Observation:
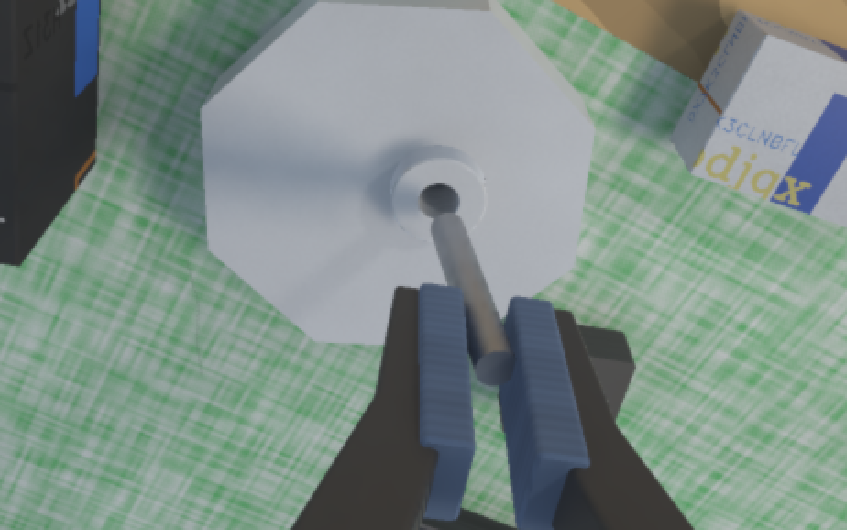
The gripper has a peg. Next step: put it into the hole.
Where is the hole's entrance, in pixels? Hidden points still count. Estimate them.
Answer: (438, 202)
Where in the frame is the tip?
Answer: (447, 227)
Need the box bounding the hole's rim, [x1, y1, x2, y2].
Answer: [418, 184, 458, 219]
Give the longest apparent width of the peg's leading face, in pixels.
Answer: 34 px
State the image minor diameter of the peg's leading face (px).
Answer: 29 px
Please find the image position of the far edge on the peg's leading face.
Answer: (447, 242)
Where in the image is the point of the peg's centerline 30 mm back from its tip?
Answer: (483, 330)
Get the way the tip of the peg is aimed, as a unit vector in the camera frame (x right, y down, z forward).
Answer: [-0.15, -0.44, 0.89]
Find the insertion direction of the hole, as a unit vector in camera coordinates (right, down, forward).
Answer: [0.00, -0.44, 0.90]
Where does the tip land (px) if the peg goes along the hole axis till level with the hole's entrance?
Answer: (446, 207)
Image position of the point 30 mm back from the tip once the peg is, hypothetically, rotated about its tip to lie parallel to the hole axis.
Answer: (452, 330)
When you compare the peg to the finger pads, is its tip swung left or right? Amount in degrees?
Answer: left, 8.5°
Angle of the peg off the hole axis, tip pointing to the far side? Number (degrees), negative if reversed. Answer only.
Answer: -0.7
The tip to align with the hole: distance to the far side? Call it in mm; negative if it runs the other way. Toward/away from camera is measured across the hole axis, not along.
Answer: -1
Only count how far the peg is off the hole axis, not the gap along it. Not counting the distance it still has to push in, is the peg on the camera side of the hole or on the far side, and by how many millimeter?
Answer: On the far side, 1 mm.
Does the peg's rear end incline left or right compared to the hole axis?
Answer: right
